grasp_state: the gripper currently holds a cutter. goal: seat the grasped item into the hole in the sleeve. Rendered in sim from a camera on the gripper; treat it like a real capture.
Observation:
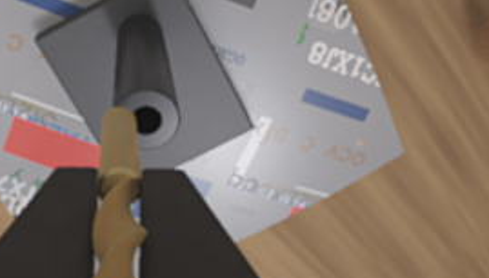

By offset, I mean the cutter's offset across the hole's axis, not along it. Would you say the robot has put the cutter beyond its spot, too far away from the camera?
No
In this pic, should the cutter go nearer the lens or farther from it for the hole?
Farther
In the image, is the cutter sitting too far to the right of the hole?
No
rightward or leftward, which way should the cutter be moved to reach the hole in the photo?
rightward
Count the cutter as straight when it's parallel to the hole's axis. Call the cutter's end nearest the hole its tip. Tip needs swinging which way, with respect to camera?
Toward the camera.
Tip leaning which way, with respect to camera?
Away from the camera.
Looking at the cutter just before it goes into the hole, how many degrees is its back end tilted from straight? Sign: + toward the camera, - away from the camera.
+8°
